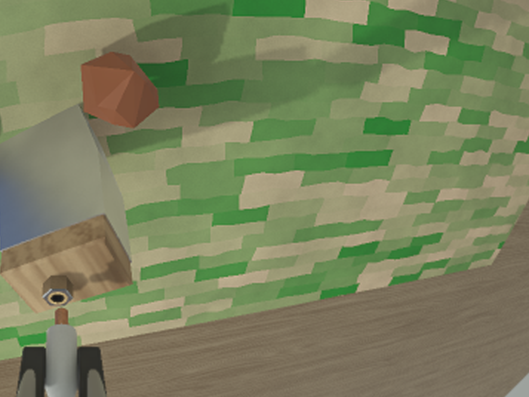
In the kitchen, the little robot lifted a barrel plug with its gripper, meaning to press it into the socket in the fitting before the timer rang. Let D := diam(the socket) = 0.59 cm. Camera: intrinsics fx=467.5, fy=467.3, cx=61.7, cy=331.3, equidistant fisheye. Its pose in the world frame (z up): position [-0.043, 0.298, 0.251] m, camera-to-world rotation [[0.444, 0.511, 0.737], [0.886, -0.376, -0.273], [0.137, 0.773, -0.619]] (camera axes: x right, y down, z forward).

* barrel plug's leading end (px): (61, 310)
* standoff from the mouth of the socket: 6.3 mm
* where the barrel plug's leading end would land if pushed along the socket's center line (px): (61, 298)
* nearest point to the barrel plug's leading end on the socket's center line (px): (57, 310)
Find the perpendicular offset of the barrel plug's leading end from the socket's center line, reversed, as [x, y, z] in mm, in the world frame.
[-0.8, -1.4, -0.2]
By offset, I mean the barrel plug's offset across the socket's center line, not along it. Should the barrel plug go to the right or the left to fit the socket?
It should go to the left.
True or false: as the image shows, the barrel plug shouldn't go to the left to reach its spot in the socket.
False
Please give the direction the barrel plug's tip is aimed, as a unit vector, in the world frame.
[0.00, 0.15, -0.99]
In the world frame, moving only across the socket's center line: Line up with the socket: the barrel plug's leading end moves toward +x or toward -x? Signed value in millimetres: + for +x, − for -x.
-0.8
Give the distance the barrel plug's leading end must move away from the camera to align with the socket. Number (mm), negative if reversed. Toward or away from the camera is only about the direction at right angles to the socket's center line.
-0.1
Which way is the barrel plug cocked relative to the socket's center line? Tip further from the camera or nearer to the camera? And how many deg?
0°
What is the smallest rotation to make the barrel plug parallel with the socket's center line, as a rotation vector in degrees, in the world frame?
[0, 0, 0]
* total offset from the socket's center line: 1.6 mm
